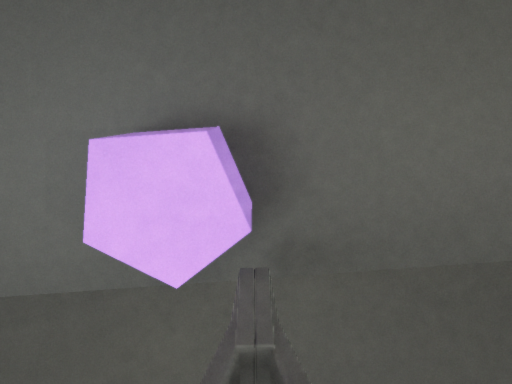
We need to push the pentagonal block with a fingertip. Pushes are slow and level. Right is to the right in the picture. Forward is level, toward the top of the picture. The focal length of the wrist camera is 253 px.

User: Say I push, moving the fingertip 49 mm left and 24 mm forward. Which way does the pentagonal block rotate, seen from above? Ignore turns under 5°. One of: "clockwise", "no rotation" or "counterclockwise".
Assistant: clockwise

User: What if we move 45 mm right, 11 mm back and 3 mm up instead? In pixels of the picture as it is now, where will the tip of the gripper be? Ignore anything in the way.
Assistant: (345, 306)

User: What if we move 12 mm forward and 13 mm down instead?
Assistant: (254, 250)

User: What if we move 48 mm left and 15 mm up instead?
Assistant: (144, 308)

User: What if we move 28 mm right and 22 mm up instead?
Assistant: (322, 319)
